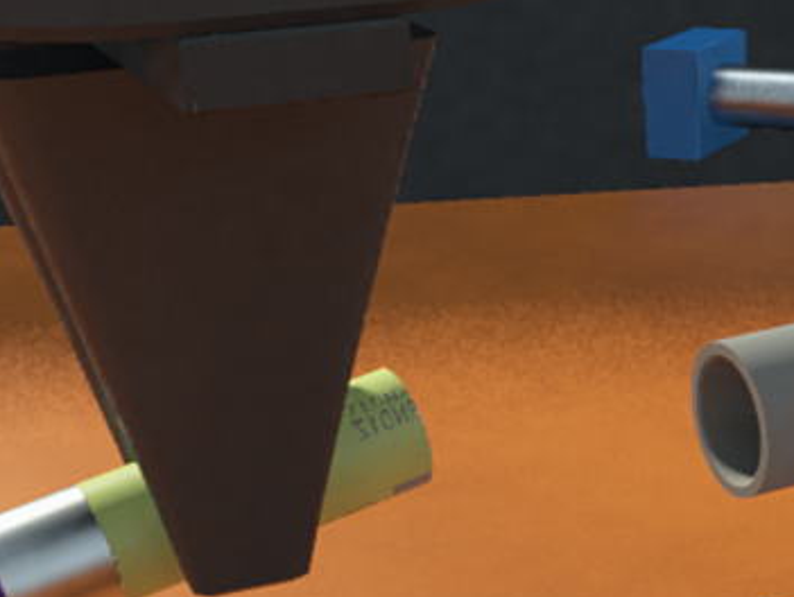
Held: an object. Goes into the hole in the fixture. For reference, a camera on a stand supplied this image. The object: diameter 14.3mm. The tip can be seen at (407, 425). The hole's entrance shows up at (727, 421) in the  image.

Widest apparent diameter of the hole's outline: 128 px
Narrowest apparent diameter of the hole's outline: 56 px
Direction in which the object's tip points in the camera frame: [0.86, -0.38, 0.32]
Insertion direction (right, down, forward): [0.91, -0.24, 0.34]
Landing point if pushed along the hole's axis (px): (709, 358)
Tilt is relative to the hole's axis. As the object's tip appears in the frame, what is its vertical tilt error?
Tip tilted up
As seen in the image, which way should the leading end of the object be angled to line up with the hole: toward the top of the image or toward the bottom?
bottom
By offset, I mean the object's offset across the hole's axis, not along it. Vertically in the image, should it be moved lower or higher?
Lower
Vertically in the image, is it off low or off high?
High
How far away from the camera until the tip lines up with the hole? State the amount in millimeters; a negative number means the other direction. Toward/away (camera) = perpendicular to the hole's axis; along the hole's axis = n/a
-1.4
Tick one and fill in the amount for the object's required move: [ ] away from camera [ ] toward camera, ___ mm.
Toward camera, 1.4 mm
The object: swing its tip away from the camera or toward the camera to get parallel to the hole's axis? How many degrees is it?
0.0°
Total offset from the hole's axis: 8.2 mm
